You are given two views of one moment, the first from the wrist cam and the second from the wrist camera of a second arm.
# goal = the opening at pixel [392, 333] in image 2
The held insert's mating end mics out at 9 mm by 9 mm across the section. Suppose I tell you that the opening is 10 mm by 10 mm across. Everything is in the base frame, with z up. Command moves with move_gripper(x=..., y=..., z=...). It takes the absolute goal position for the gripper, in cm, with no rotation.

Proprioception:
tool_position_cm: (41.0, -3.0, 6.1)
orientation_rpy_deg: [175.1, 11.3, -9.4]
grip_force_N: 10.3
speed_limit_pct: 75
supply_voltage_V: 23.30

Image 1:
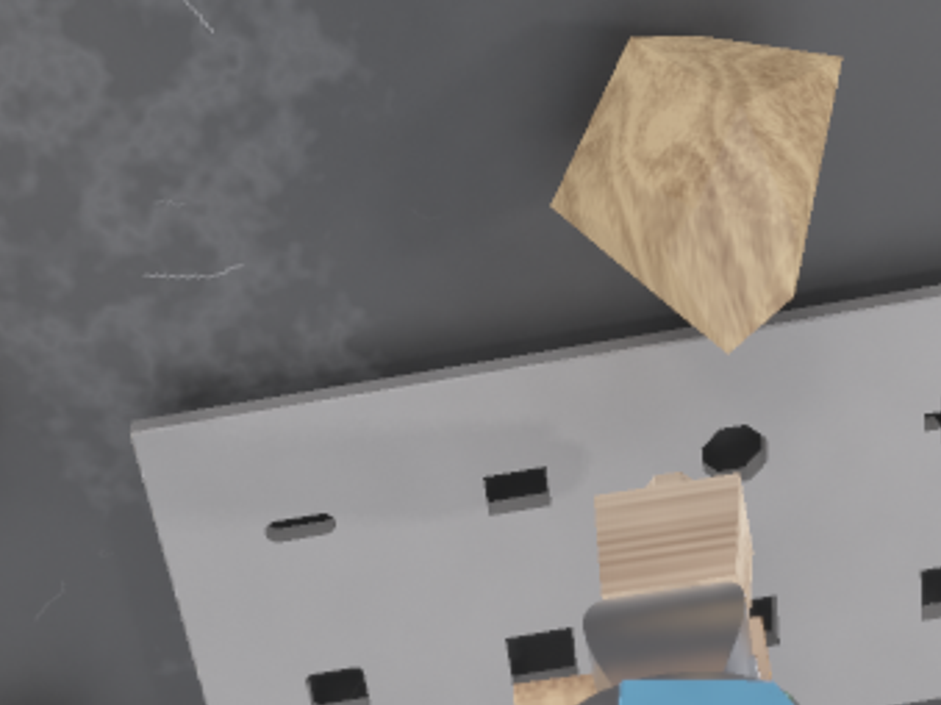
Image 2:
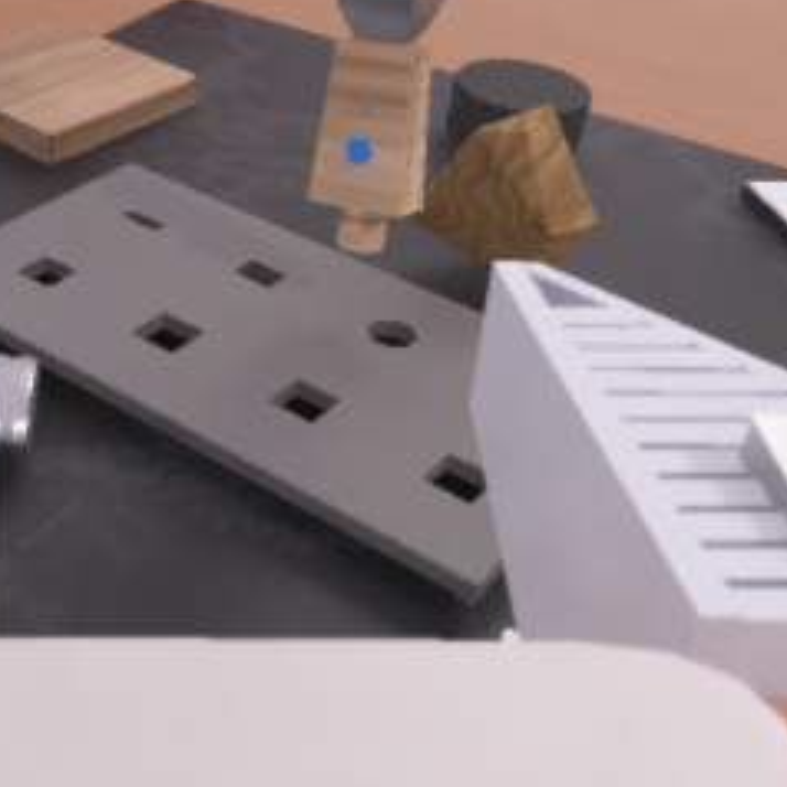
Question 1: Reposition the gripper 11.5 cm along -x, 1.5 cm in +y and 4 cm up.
move_gripper(x=29.5, y=-1.5, z=10.1)
